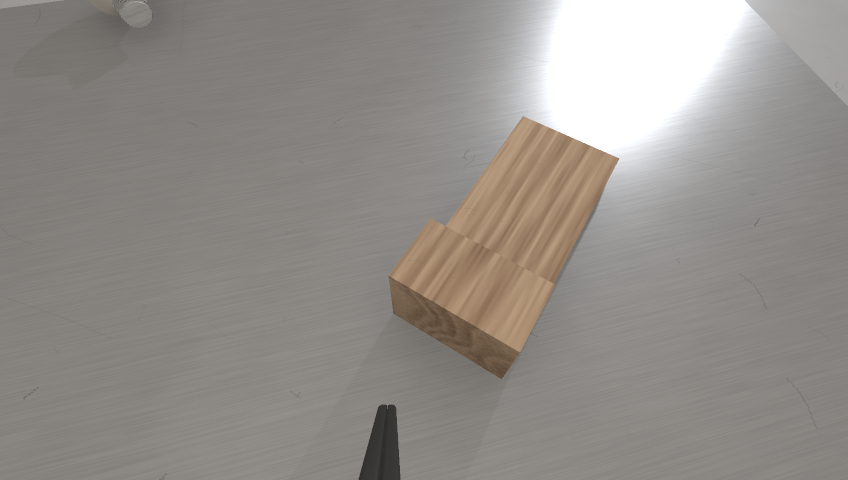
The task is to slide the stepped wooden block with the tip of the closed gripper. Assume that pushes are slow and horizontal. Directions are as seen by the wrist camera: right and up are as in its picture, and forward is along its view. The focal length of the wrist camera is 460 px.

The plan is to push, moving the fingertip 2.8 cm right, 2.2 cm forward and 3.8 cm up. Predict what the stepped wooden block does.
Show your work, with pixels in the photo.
The push goes from (387, 412) to (466, 289).
In the photo, it goes mostly up.
The center of mass is at (501, 248). Projected to the push's height, it's at (509, 223).
The push's line passes through the center of mass.
Pushing up, through the center of mass, slides it with almost no turn.
Answer: It slides along with almost no turn.

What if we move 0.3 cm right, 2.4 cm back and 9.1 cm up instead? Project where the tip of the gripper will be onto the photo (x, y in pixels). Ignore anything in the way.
(390, 116)
